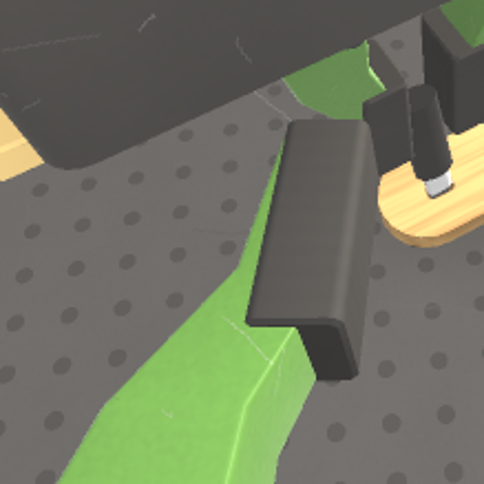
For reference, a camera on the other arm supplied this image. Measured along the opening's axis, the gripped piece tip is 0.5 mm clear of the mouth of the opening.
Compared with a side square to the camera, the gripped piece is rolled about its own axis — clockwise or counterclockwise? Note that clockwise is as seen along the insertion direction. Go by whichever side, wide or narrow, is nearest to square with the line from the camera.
counterclockwise
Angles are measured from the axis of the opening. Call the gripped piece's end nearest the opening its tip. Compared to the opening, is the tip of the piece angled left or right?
Right.
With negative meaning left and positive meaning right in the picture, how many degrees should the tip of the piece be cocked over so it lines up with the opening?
-8°
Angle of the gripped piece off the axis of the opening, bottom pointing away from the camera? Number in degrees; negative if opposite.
-6
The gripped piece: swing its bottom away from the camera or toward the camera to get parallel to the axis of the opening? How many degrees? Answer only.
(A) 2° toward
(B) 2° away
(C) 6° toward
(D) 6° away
D
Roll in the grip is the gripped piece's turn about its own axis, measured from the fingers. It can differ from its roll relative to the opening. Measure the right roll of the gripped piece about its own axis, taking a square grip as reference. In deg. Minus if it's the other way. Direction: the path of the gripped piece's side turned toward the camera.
0
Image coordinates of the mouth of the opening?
(438, 187)
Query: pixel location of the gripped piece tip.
(439, 186)
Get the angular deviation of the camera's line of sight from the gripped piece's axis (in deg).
37°
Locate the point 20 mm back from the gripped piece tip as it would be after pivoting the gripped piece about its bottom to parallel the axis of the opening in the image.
(436, 137)
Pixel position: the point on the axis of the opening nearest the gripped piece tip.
(438, 186)
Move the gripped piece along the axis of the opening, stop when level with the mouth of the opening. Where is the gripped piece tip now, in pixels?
(439, 187)
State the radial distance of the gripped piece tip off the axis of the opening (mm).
0 mm
